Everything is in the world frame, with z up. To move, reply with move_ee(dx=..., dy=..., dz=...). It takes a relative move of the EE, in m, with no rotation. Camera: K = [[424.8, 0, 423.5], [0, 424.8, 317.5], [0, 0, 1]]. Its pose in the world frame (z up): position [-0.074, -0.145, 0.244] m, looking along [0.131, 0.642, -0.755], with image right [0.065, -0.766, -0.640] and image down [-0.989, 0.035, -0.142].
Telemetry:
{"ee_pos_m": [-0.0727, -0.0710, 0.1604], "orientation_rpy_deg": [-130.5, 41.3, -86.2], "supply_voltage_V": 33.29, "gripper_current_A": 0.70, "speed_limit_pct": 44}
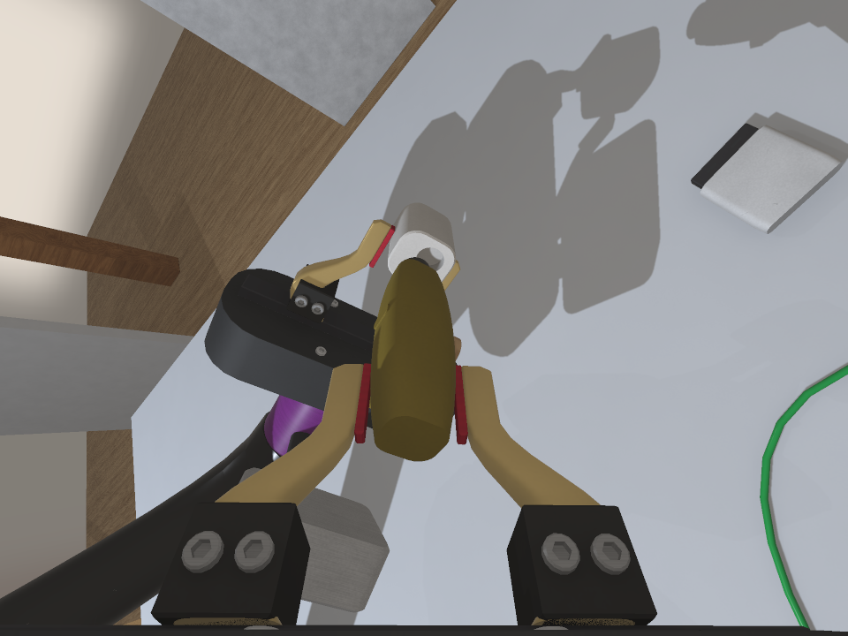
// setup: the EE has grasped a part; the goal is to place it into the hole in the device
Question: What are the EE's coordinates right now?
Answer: [-0.0727, -0.0710, 0.1604]
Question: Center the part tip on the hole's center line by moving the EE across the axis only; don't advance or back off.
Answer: move_ee(dx=-0.0067, dy=-0.0003, dz=-0.0095)
